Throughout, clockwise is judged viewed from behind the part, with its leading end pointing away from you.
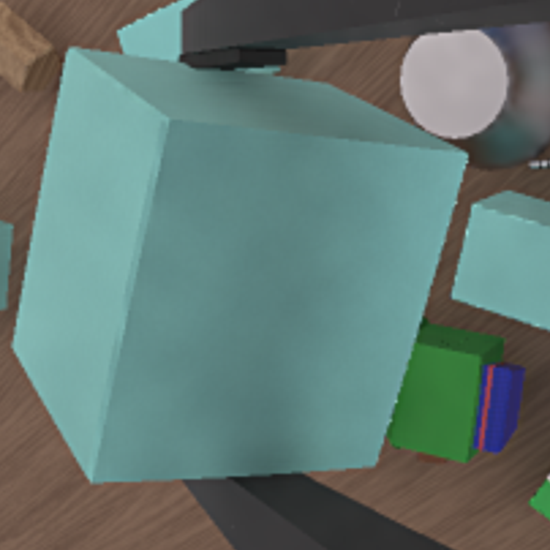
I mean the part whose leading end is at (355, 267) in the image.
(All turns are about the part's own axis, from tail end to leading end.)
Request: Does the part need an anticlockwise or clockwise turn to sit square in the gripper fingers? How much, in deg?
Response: anticlockwise, 16°
